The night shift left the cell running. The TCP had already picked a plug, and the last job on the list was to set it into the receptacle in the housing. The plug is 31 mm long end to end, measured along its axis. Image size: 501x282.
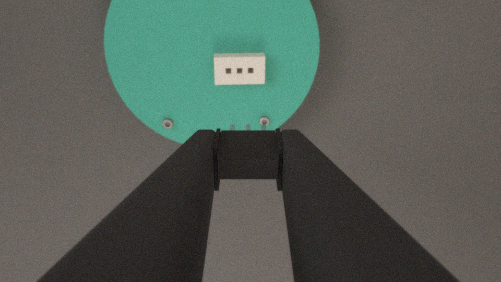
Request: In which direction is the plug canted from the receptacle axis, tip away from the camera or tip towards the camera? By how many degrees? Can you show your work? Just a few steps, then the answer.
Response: If it were straight, the plug would be seen about 27° from end-on
It's seen about 21° from end-on
Its tail end leans 27 - 21 = 6° towards the camera, so its tip points away from the camera
Final answer: away, 6 degrees
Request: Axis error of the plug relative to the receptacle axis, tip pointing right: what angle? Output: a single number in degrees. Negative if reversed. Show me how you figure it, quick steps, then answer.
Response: Tip at [248, 126]
30 mm back along its center line: [248, 167]
If it were straight, that would be at [255, 177]
The difference has a component of 5.6 px left
At about 3.77 px/mm, that's 5.6 / 3.77 = 1.5 mm
Its tail end leans asin(1.5 / 30) = 3° that way, so its tip points right
Final answer: 3
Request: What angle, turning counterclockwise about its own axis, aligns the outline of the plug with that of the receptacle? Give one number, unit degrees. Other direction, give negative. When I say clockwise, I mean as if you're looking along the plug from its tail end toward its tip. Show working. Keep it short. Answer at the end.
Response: Across its tip, its midline runs from [230, 126] to [265, 126]
Matched to the receptacle, that would run from [230, 126] to [265, 126]
So it's rolled about 0°
Final answer: 0
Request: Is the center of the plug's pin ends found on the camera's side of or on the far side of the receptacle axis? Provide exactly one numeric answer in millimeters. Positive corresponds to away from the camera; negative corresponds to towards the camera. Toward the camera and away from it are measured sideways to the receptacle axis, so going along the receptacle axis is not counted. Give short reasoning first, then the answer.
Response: Tip at [248, 126], receptacle at [239, 70]
Gap along the axis ≈ 56.2 mm
Pushed straight in, it lands at [240, 70]
Its miss has a component of 0.1 px towards the camera
Scale that way ≈ 2.1 px/mm
Offset = 0.1 / 2.1 = 0.0 mm
Final answer: 0.0
